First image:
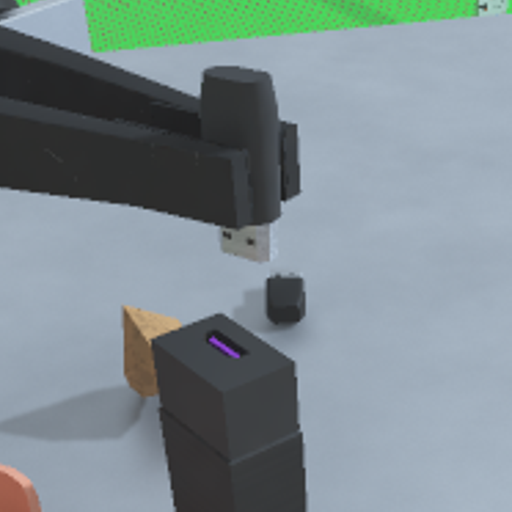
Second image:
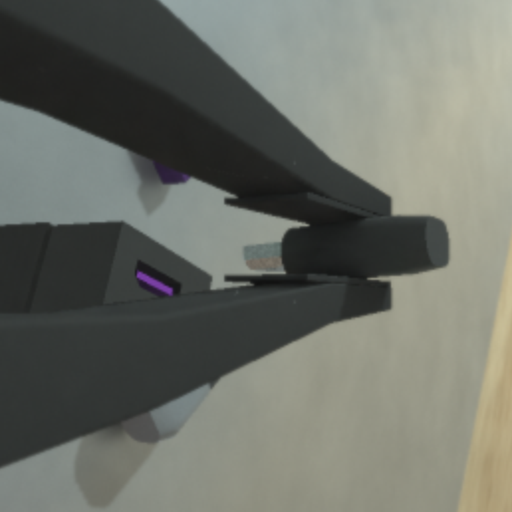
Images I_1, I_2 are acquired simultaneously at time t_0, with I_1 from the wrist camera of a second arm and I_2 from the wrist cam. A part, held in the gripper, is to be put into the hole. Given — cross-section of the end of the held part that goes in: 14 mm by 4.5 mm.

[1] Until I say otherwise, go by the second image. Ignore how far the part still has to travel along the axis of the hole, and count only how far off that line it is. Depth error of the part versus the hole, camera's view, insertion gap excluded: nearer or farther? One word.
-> farther

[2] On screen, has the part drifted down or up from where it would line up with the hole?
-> Up

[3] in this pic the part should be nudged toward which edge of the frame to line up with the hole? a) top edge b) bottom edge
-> b

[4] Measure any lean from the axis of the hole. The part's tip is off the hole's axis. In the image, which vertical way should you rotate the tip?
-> Up

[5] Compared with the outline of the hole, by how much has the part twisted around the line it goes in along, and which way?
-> Anticlockwise, 18°.
